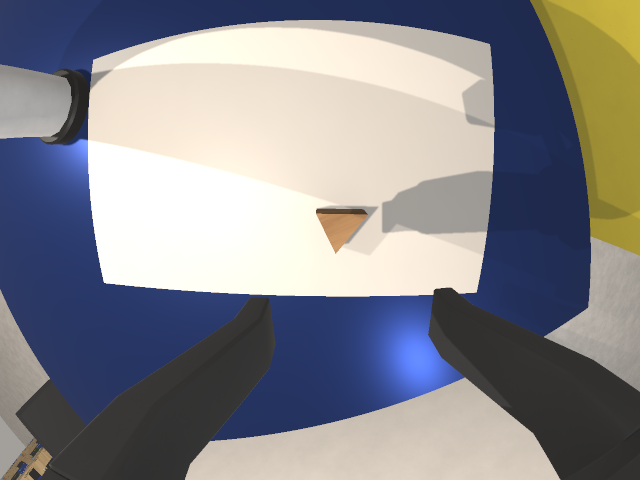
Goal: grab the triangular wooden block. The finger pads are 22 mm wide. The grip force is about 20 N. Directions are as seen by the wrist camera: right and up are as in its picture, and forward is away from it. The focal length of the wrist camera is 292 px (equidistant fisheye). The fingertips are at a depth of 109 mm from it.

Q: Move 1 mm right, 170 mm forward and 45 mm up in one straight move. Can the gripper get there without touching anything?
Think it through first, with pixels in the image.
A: Path of the gripper's tip: (353, 320) to (334, 225)
Height above the table: 158 mm to -18 mm
After 159 mm, a finger hits the table at (378, 215).
Answer: No
